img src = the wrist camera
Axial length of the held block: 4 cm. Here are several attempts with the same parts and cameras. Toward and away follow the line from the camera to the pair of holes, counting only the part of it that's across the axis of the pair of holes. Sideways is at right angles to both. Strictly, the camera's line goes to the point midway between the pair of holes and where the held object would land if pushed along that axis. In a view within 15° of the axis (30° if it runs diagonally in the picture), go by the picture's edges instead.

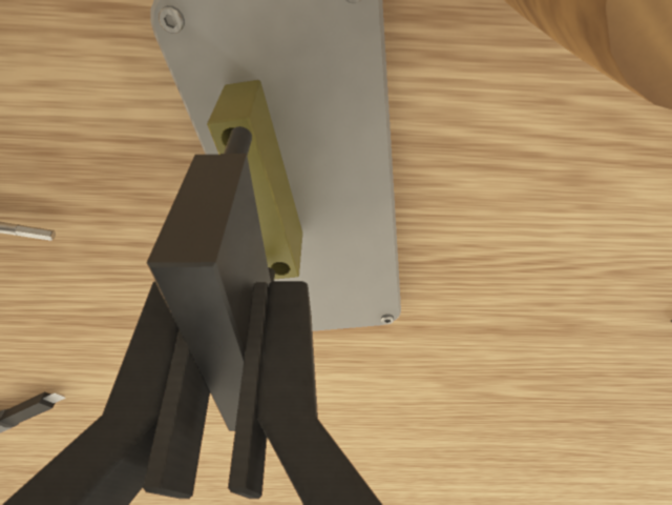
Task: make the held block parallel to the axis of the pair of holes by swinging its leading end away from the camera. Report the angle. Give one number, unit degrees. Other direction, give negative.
0.0

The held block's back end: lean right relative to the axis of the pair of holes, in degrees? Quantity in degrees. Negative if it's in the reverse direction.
0.0

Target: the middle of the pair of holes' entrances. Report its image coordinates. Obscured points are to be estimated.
(260, 213)

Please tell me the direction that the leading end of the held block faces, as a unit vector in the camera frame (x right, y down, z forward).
[0.00, -0.71, 0.71]

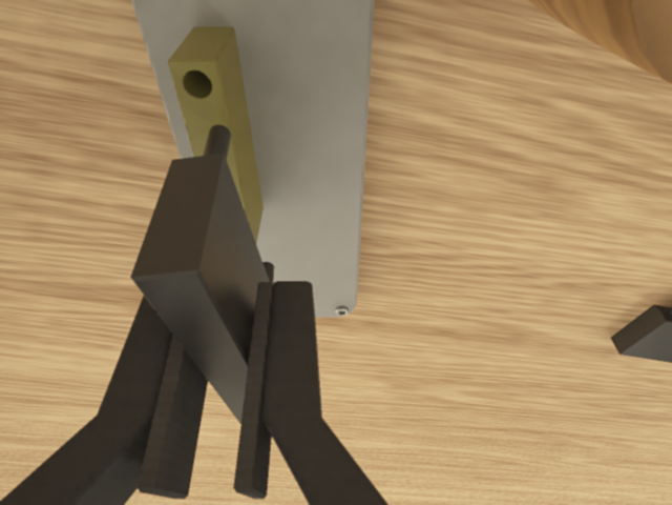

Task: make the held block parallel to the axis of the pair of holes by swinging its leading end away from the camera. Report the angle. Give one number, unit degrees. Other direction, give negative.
0.9

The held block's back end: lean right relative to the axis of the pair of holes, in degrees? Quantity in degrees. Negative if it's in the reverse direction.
4.2

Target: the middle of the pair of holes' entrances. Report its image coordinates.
(219, 175)

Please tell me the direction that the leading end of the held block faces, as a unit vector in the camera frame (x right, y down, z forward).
[-0.06, -0.74, 0.67]

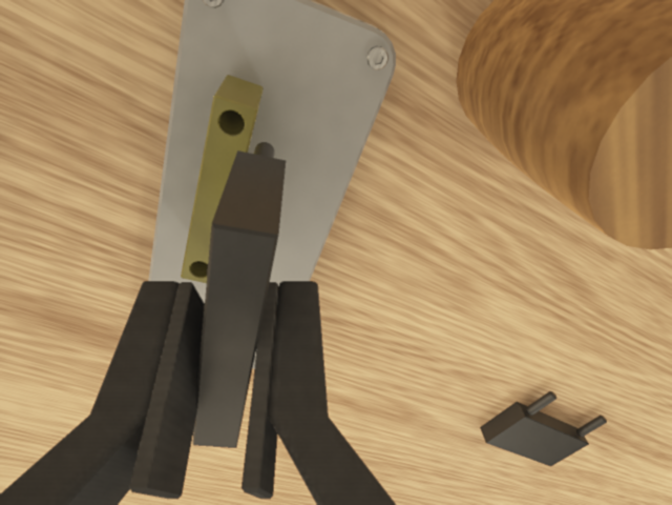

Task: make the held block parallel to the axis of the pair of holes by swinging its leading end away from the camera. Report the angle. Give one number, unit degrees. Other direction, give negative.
0.0

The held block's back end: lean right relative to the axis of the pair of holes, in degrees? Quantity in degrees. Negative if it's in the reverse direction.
-0.9

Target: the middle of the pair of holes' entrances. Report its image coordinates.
(214, 204)

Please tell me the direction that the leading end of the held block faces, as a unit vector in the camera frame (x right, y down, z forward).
[-0.06, -0.58, 0.82]

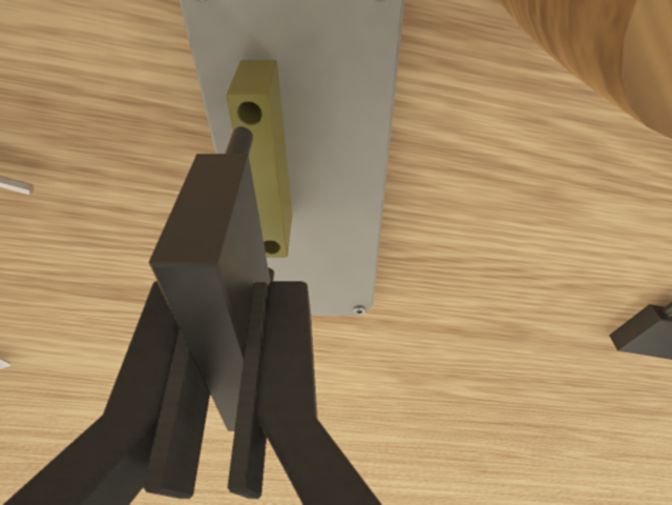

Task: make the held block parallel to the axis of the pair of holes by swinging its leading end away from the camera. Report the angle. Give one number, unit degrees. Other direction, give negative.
0.0

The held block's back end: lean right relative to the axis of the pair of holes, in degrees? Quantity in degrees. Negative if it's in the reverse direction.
0.0

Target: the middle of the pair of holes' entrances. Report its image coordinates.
(261, 189)

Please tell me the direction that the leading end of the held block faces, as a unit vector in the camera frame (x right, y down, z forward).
[0.00, -0.71, 0.71]

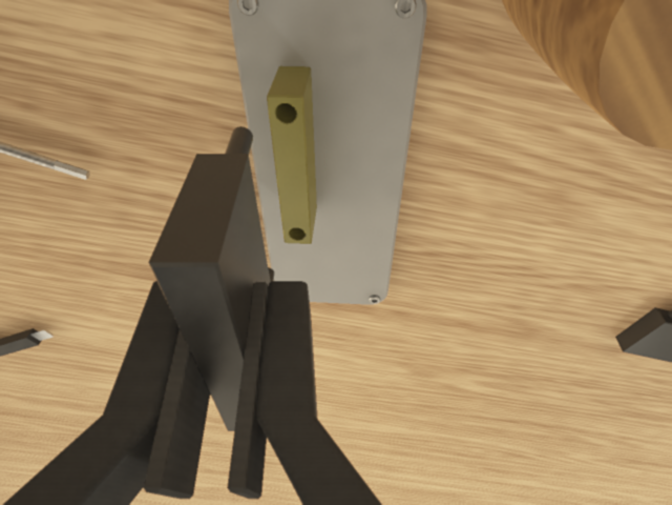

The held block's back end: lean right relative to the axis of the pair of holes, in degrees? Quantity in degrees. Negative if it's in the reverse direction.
3.3

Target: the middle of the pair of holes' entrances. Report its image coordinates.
(292, 181)

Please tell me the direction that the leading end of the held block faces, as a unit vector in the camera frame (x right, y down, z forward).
[0.00, -0.71, 0.71]

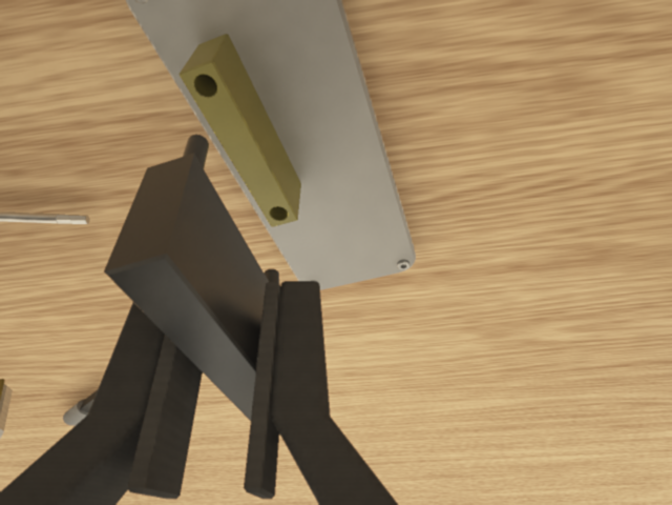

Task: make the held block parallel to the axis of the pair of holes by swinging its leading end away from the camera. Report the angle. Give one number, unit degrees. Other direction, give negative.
-4.4

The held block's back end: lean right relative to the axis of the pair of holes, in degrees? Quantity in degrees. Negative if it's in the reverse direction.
5.3

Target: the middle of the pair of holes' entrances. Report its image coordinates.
(246, 157)

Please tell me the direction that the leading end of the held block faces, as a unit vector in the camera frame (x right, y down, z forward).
[-0.11, -0.68, 0.73]

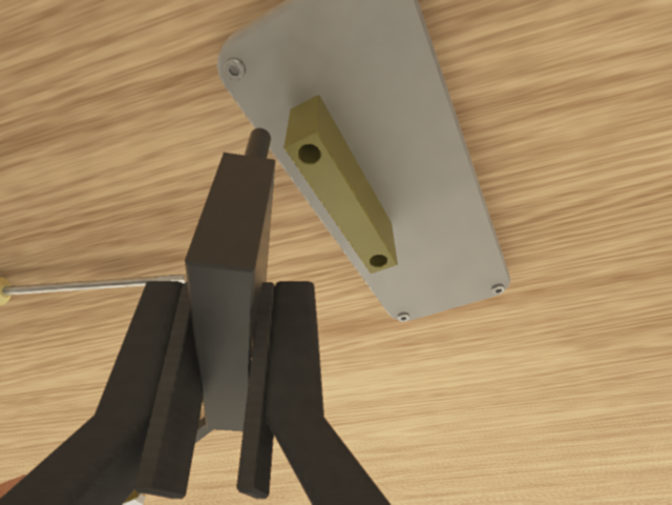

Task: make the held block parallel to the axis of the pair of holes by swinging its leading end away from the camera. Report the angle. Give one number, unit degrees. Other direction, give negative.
0.0

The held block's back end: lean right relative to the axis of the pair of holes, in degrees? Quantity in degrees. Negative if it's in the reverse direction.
0.0

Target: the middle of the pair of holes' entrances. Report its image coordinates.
(348, 214)

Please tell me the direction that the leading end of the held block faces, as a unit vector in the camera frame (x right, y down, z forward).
[0.00, -0.71, 0.71]
